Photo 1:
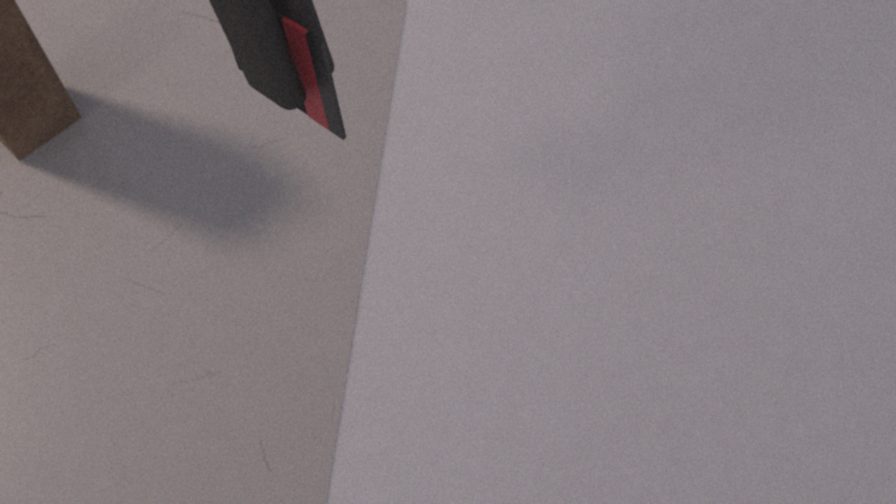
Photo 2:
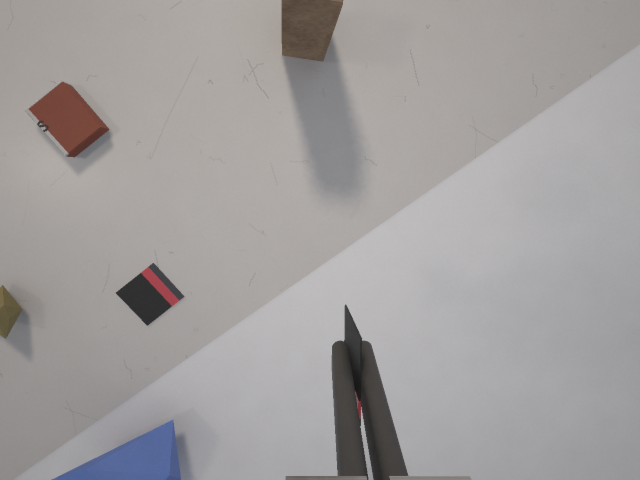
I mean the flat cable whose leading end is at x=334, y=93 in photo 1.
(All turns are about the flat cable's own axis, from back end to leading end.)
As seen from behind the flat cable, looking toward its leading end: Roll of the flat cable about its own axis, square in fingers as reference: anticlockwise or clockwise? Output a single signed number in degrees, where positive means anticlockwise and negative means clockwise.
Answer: 6
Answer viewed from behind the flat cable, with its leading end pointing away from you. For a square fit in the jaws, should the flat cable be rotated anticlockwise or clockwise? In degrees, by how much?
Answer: Clockwise, 6°
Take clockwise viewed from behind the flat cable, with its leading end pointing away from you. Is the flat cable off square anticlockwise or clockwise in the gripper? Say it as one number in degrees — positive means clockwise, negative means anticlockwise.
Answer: -6
